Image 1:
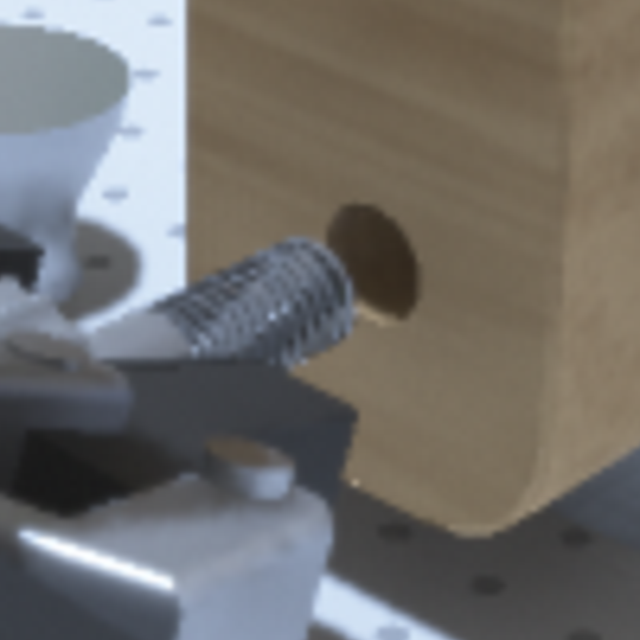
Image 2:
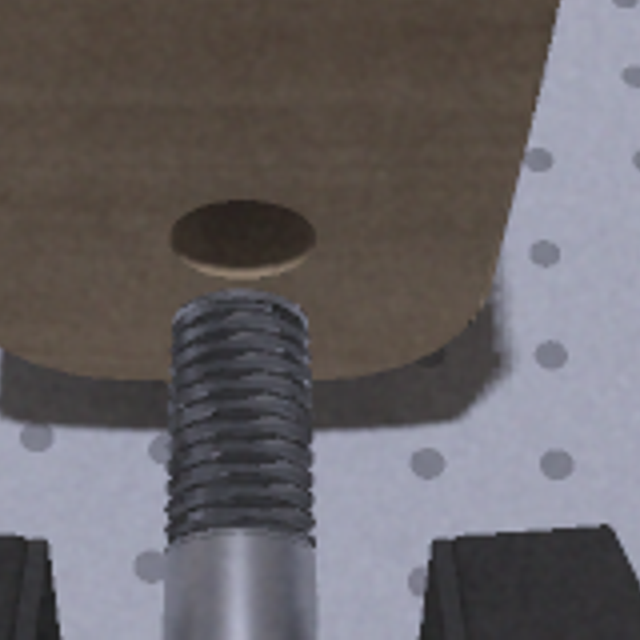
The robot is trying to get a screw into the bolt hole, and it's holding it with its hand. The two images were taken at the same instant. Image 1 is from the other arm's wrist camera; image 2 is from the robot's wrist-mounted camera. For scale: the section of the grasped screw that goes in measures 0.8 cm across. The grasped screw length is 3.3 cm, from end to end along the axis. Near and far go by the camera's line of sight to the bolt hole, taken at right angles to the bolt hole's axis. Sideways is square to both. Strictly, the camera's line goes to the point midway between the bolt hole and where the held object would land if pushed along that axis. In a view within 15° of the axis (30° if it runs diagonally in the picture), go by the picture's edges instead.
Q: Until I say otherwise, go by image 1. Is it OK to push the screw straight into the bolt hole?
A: Yes. It's lined up and straight, so push it straight in.
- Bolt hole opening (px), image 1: (372, 263)
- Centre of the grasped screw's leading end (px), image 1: (316, 290)
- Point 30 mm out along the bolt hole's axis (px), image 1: (46, 420)
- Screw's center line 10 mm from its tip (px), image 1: (210, 341)
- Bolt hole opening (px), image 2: (242, 240)
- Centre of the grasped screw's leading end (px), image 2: (240, 320)
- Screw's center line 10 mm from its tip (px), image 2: (240, 477)
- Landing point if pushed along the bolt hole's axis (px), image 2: (240, 241)
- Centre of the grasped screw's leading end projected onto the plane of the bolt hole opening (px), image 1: (371, 263)
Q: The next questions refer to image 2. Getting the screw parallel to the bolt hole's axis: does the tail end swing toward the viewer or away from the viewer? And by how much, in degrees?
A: 0°
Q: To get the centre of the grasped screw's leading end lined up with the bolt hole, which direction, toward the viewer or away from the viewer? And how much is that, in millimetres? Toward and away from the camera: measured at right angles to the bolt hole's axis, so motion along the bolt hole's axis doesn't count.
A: Toward, 0.1 mm
